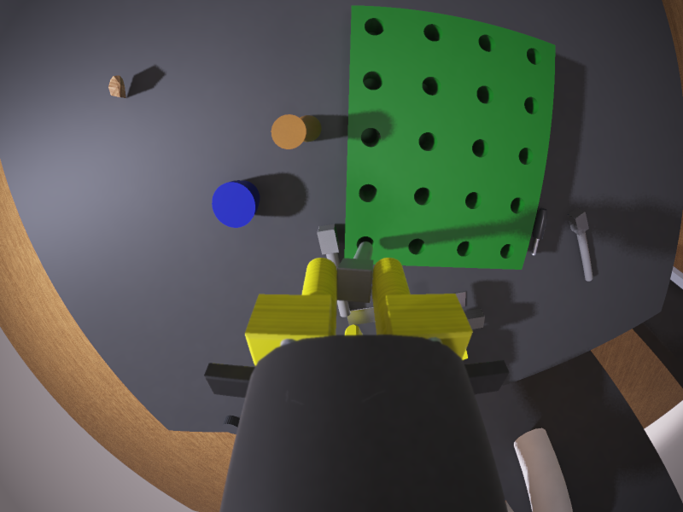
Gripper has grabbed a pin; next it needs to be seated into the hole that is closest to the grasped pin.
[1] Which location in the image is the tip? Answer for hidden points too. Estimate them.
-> (365, 248)
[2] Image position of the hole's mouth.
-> (365, 244)
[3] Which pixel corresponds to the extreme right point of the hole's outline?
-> (374, 243)
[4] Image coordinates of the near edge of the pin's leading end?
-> (365, 241)
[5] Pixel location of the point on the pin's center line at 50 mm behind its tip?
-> (360, 265)
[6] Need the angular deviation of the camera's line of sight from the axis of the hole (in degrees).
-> 23°
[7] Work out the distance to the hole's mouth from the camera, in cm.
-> 20.9 cm
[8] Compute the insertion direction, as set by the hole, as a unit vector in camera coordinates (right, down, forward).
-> [0.03, -0.45, 0.89]
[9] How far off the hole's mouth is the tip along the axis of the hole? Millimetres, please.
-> 9 mm
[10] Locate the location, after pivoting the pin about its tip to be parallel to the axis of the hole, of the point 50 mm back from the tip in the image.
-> (368, 288)
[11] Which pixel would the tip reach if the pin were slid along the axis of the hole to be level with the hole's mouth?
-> (365, 243)
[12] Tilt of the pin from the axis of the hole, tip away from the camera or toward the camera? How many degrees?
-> away, 15°
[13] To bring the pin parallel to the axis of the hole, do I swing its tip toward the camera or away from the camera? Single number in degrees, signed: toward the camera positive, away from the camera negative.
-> 15
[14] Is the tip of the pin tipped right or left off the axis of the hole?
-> right
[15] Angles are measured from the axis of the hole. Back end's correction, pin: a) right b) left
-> a
